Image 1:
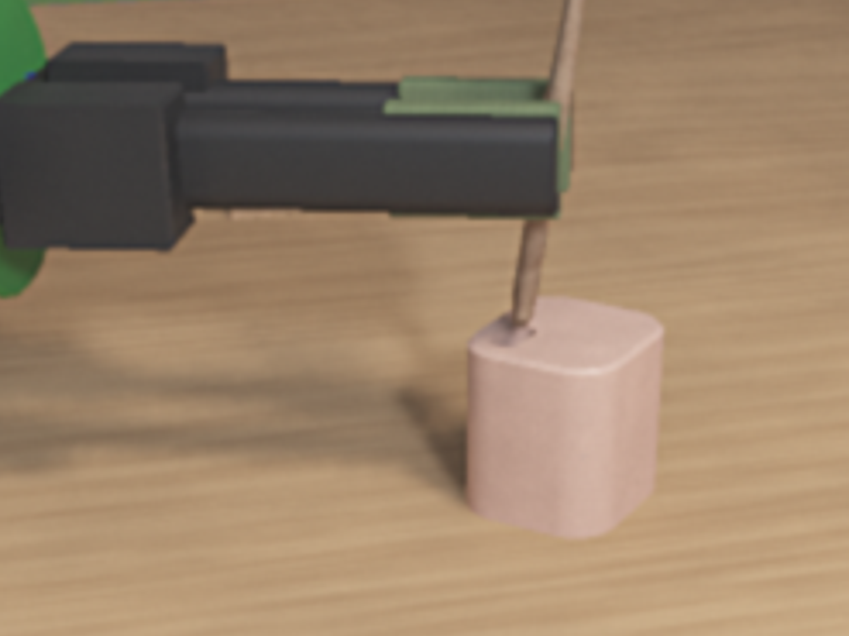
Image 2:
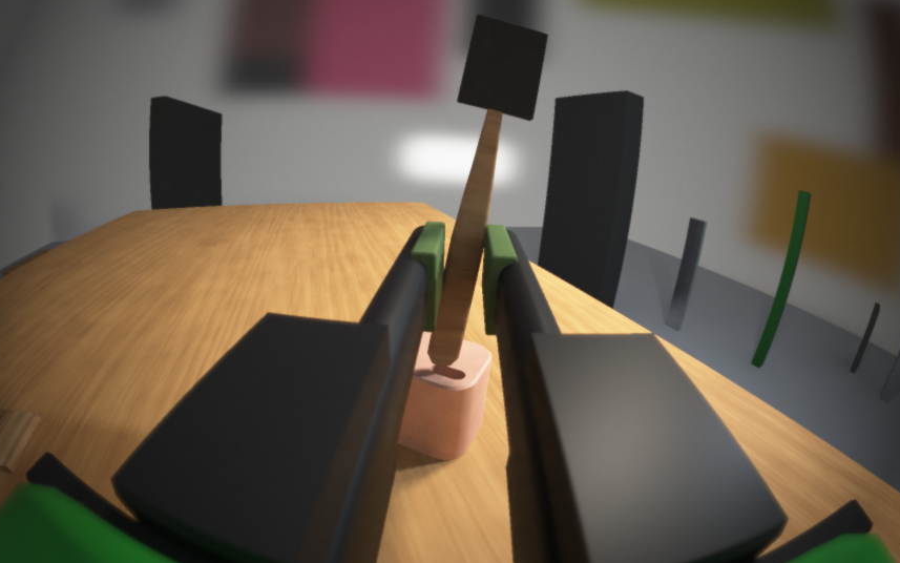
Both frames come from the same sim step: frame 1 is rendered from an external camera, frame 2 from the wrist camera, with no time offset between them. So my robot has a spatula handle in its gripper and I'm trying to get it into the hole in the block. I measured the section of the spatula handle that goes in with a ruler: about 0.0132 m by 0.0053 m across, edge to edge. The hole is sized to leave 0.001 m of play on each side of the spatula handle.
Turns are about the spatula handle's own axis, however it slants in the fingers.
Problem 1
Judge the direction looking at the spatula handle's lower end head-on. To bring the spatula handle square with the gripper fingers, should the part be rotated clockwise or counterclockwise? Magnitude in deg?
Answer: 8° counterclockwise
